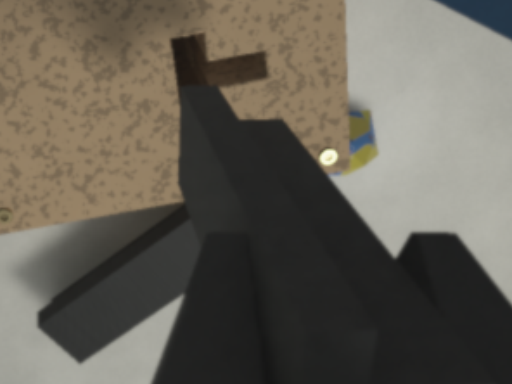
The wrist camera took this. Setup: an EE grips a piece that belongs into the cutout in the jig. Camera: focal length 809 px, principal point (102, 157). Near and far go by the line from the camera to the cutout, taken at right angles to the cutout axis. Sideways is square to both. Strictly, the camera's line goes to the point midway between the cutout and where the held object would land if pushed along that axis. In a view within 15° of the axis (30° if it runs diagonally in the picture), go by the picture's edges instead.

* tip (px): (230, 134)
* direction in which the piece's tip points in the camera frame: [-0.06, -0.37, 0.93]
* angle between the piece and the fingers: 32 degrees
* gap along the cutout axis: 0.029 m
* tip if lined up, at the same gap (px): (251, 129)

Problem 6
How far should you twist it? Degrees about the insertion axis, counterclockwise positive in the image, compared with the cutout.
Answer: +10

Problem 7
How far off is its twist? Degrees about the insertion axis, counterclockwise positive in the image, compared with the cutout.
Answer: -10

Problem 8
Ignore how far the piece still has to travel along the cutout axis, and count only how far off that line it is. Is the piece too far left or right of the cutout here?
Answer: left

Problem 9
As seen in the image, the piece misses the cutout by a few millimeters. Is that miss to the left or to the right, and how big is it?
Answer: To the left, 4 mm

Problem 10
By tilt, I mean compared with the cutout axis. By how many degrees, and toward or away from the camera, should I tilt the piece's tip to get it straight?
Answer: 6 degrees, toward the camera.

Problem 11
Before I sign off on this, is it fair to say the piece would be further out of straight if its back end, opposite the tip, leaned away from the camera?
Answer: No
